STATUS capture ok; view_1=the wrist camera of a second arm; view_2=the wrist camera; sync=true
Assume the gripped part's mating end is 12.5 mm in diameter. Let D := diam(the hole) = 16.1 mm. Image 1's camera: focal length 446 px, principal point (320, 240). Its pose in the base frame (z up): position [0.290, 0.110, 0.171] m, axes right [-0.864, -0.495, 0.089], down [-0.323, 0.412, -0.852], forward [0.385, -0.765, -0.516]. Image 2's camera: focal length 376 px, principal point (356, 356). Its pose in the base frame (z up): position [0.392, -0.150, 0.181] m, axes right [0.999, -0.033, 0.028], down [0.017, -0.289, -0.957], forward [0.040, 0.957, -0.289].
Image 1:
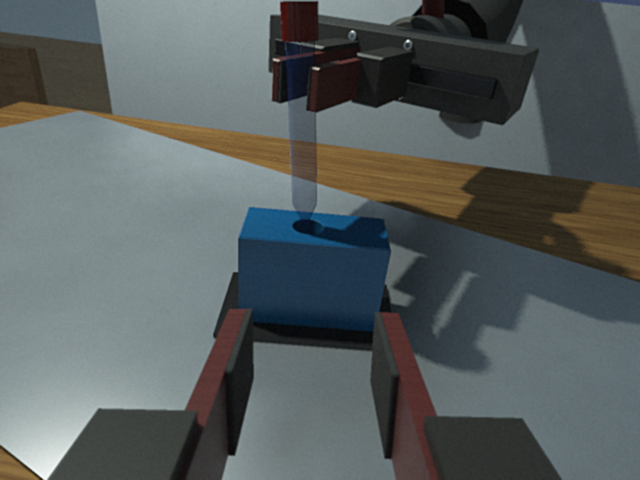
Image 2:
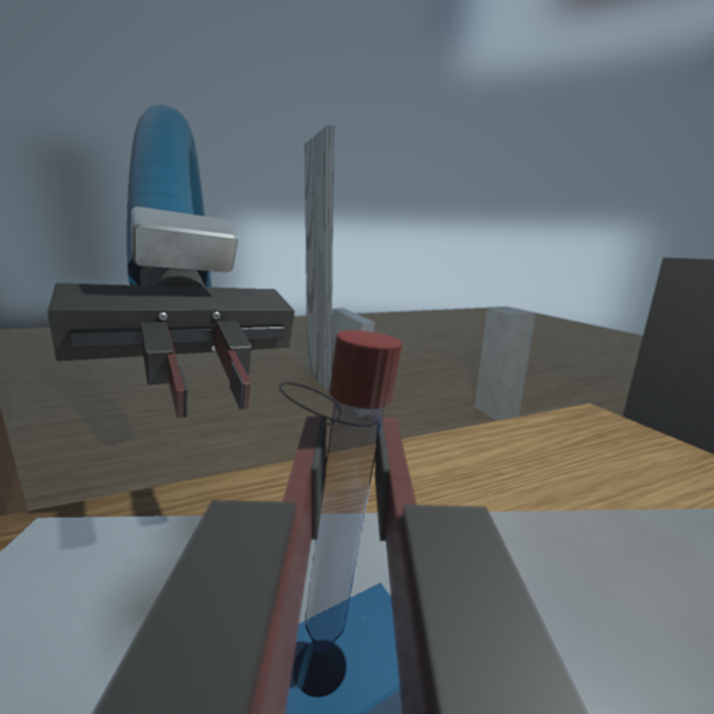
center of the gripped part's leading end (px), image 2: (320, 648)
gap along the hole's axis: 3.2 mm
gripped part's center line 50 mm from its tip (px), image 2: (341, 514)
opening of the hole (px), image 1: (308, 226)
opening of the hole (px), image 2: (319, 666)

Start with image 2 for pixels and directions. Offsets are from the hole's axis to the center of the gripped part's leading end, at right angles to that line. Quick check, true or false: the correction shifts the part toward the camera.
True
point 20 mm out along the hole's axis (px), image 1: (311, 191)
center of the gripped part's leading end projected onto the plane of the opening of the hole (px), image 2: (320, 655)
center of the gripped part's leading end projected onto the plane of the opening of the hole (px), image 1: (304, 228)

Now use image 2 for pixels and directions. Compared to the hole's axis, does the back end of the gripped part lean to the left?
no

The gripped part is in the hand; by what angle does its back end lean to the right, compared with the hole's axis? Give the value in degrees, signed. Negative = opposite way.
6
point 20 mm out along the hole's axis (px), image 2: (319, 616)
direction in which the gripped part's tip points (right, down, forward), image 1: [0.01, 0.88, 0.47]
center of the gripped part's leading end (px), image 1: (305, 223)

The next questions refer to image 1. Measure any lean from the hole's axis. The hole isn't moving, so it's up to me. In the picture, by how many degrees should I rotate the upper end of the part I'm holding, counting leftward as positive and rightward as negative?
-6°

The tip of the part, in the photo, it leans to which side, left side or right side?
right
